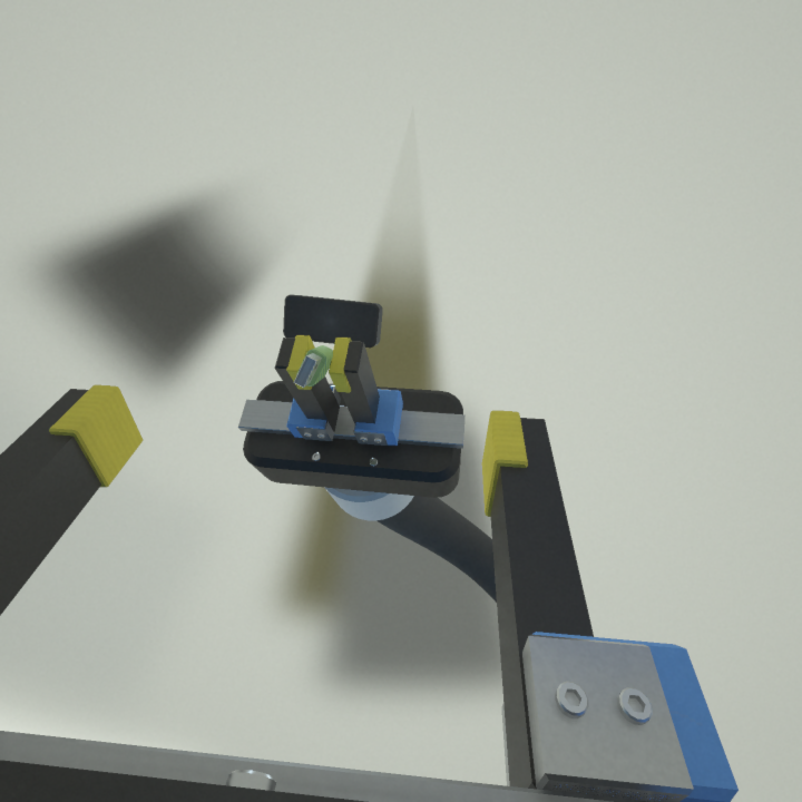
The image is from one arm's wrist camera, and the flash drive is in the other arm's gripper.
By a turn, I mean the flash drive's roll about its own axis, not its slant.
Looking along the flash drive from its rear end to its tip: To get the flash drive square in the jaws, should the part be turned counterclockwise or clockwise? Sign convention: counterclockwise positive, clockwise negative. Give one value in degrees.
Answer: -25

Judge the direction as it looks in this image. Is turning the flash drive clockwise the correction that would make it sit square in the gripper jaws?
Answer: No
